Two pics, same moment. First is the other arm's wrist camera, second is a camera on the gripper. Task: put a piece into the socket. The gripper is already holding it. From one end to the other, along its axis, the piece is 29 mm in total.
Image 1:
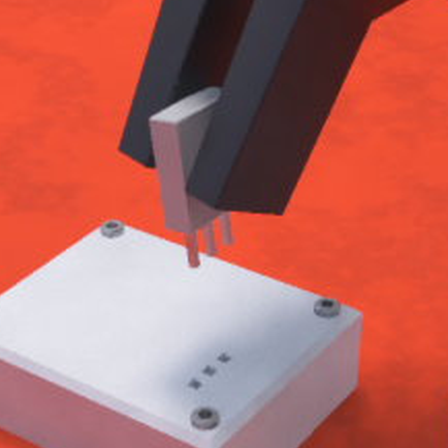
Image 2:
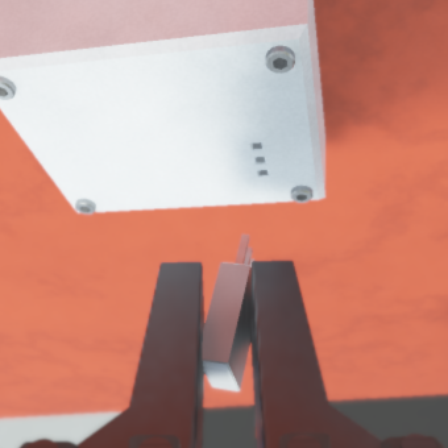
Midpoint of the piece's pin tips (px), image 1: [211, 255]
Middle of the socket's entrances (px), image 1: [210, 370]
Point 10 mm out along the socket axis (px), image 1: [209, 328]
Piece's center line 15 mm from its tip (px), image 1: [201, 179]
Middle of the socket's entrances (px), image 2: [260, 160]
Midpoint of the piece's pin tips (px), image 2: [248, 248]
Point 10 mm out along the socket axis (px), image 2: [258, 196]
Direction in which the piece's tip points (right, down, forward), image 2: [0.22, -0.88, 0.42]
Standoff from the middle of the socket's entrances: 25.0 mm
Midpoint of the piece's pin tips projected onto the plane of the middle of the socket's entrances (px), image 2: [254, 154]
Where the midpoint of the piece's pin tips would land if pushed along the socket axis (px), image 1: [213, 362]

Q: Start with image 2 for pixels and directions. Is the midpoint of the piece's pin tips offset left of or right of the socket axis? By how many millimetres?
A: 1.4 mm left

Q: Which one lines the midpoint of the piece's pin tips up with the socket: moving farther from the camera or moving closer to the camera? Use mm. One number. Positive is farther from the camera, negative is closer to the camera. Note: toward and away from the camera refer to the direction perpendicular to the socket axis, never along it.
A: 2.2

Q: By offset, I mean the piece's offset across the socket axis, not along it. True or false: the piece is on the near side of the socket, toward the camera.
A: True

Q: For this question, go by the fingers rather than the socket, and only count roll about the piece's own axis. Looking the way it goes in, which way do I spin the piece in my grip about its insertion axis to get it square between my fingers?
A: Clockwise

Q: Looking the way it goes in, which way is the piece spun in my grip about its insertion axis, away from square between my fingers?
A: Counterclockwise

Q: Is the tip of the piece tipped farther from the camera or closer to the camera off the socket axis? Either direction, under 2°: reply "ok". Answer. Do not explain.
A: ok

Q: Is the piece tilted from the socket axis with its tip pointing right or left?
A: Right

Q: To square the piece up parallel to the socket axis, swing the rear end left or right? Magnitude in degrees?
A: 8° right
